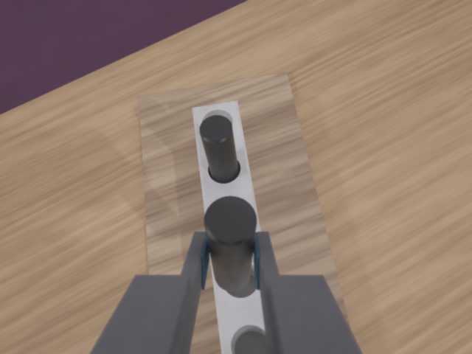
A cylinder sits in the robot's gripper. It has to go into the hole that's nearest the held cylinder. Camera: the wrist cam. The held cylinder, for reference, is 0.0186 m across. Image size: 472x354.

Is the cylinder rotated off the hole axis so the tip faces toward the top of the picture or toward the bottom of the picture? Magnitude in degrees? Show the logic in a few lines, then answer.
Tip at (232, 273)
50 mm back along its center line: (231, 244)
If it were straight, that would be at (222, 244)
The difference has a component of 0.0 px toward the bottom of the picture
At about 2.37 px/mm, that's 0.0 / 2.37 = 0.0 mm
Its top leans asin(0.0 / 50) = 0° that way
Answer: 0 deg
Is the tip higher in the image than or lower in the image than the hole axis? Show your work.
Tip at (232, 273), hole at (240, 279)
Gap along the axis ≈ 32.4 mm
Pushed straight in, it lands at (236, 287)
Its miss has a component of 8.0 px toward the bottom of the picture
Scale that way ≈ 1.73 px/mm
Offset = 8.0 / 1.73 = 4.6 mm
Answer: lower
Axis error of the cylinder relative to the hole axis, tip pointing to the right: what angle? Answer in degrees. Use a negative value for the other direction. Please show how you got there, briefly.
Tip at (232, 273)
50 mm back along its center line: (231, 244)
If it were straight, that would be at (222, 244)
The difference has a component of 8.7 px to the right
At about 2.44 px/mm, that's 8.7 / 2.44 = 3.6 mm
Its top leans asin(3.6 / 50) = 4° that way, so its tip points to the left
Answer: -4
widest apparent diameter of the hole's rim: 37 px
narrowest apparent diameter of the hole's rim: 37 px
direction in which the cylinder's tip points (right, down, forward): [0.00, 0.44, 0.90]
